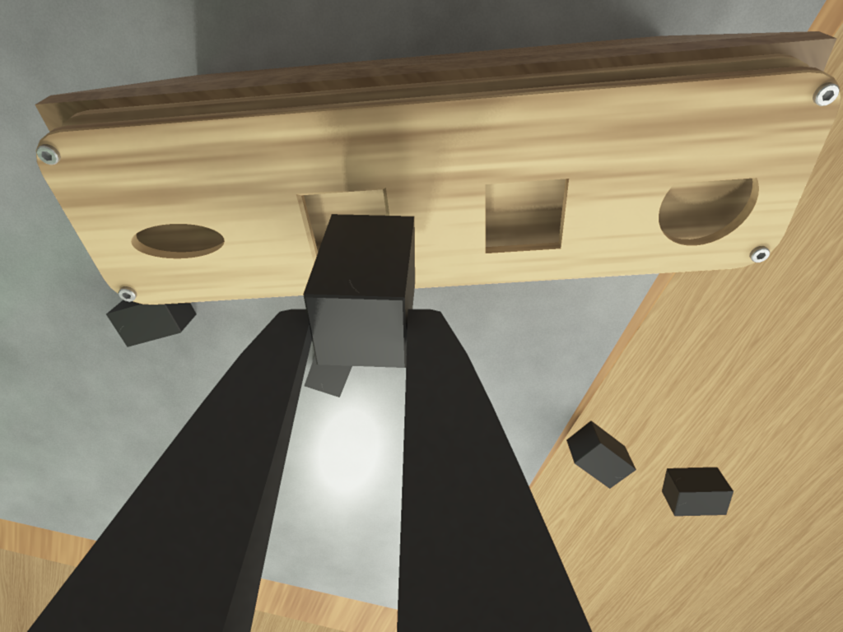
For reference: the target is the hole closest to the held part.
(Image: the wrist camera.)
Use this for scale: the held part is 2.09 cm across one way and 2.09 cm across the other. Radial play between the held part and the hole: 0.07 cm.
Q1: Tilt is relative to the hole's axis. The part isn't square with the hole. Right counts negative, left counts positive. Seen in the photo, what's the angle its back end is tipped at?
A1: 2.7°
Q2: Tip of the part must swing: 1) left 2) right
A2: 1
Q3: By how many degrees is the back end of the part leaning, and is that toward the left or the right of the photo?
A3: 2.7°, toward the left.
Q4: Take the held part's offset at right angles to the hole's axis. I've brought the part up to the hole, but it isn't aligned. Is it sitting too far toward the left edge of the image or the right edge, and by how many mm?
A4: The right edge, 8.1 mm
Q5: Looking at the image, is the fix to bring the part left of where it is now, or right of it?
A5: The fix is to bring it left.
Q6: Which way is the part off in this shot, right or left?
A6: It's off to the right.
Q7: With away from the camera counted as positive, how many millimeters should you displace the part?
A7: 2.9 mm
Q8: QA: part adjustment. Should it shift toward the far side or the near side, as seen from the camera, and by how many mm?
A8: Far side, 2.9 mm
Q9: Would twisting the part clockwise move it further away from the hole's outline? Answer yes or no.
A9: Yes
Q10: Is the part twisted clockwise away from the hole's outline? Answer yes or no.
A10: Yes
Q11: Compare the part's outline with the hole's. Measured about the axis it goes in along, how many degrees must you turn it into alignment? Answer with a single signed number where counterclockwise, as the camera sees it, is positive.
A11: +4.4 degrees
